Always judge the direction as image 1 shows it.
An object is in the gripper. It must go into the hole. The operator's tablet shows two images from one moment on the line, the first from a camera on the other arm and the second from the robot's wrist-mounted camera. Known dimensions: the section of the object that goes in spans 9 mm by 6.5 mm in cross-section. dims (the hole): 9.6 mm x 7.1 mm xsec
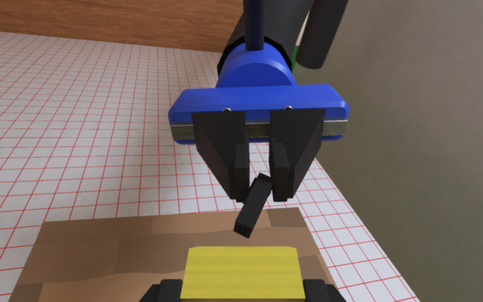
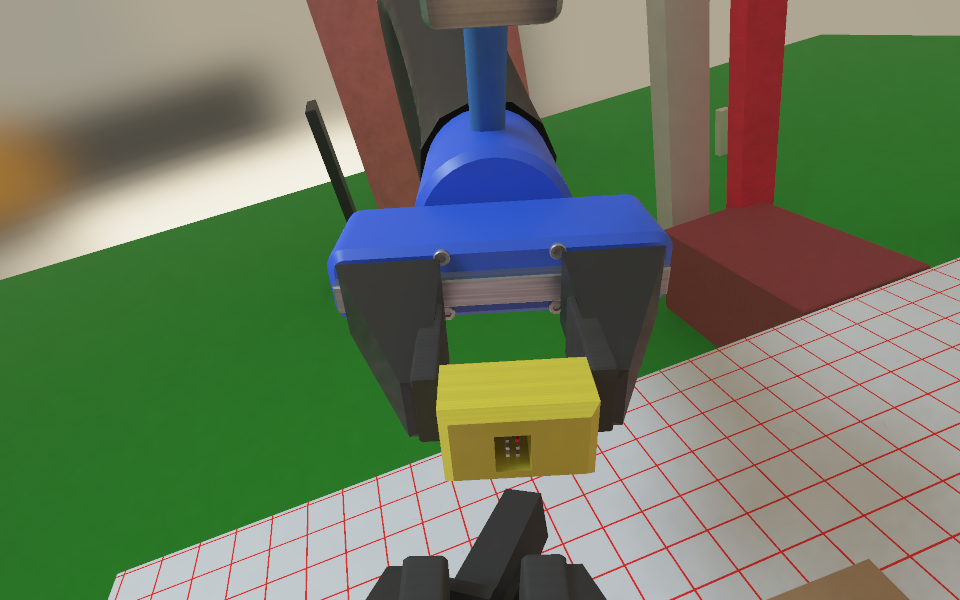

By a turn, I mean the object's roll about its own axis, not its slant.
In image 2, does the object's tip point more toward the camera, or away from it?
Away
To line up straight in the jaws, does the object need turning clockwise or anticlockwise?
Anticlockwise
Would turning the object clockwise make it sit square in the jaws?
No
